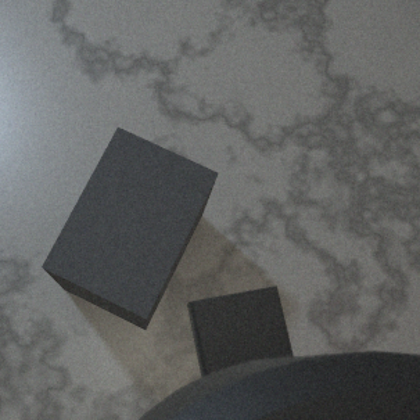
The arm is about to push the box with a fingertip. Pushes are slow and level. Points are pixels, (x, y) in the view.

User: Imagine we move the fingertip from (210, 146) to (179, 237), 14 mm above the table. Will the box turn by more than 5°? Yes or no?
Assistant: Yes
